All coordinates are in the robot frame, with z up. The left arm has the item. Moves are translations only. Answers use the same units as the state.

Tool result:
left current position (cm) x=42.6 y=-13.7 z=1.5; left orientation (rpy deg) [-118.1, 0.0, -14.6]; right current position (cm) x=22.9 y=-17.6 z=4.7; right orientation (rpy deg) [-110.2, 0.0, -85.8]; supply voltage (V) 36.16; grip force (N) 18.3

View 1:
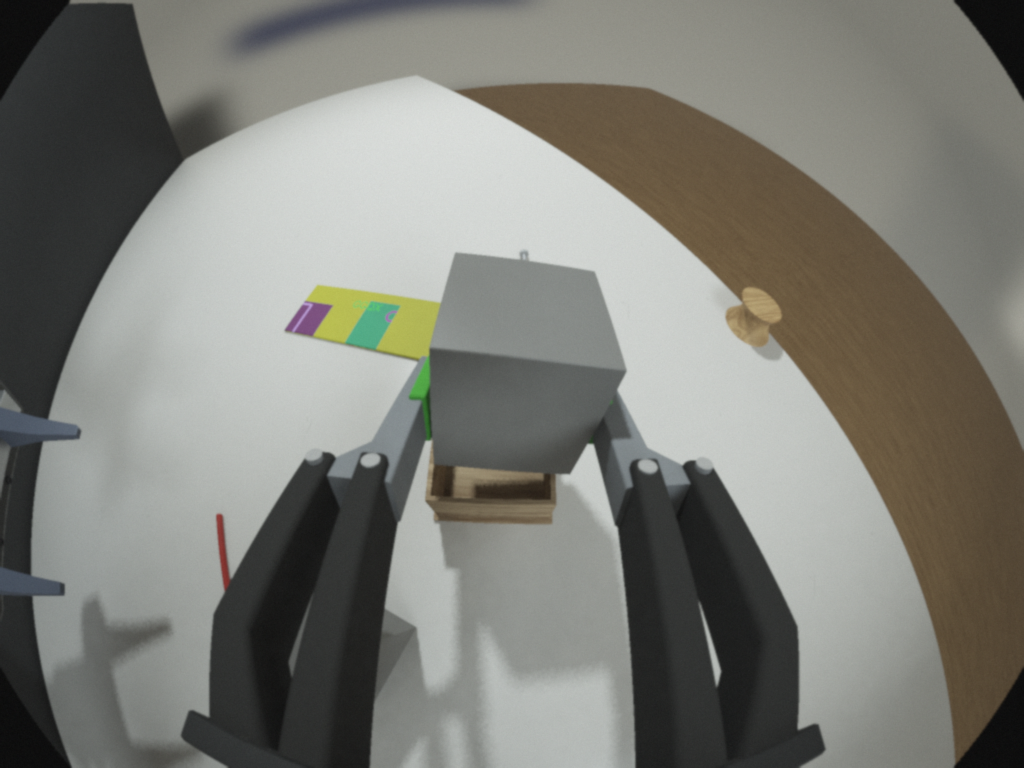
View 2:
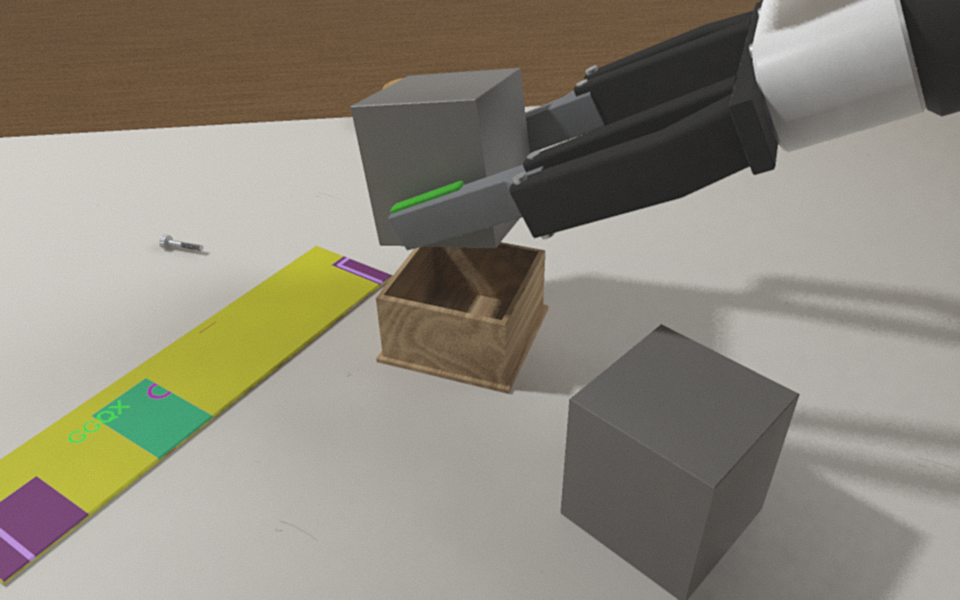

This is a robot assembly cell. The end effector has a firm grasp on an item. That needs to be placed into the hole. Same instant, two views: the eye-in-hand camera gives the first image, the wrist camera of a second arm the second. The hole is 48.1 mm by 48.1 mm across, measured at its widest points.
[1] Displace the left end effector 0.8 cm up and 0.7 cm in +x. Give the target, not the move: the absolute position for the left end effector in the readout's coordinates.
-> x=43.3 y=-13.7 z=2.3
